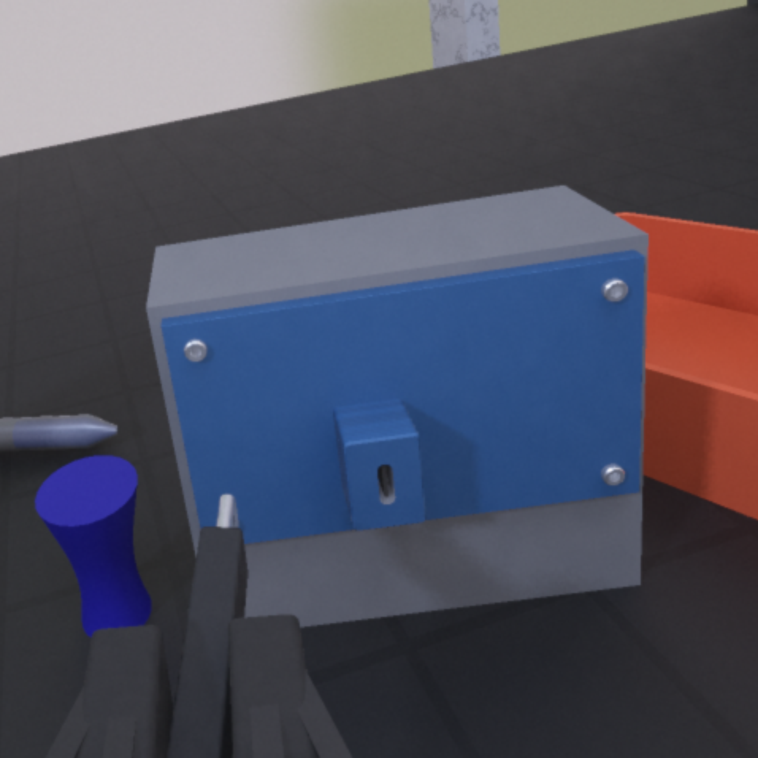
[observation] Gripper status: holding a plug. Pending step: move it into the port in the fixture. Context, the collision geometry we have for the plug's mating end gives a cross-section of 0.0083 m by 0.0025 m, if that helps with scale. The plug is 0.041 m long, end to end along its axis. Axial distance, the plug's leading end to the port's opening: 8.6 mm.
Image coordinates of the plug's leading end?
(229, 509)
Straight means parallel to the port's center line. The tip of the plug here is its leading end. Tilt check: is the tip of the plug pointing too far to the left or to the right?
right
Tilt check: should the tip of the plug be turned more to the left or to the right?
left
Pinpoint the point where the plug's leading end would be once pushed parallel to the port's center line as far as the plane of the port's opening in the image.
(227, 475)
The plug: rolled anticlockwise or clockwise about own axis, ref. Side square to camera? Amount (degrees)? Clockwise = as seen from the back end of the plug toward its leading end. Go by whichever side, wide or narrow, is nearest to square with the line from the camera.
Anticlockwise, 10°
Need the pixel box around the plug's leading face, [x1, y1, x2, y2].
[220, 493, 238, 526]
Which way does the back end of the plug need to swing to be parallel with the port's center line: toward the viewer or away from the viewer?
Toward
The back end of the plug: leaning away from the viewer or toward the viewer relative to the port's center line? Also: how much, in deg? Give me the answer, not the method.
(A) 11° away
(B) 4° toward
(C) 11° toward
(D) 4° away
A
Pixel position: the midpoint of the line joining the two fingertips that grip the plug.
(199, 663)
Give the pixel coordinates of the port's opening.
(386, 484)
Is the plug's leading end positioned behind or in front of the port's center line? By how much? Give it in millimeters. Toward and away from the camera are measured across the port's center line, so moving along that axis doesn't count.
In front, 7.9 mm
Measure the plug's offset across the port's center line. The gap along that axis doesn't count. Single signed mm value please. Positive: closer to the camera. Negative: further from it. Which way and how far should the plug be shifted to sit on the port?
-7.9
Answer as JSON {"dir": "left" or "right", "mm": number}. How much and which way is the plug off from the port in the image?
{"dir": "left", "mm": 27.0}
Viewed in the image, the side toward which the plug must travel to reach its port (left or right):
Right
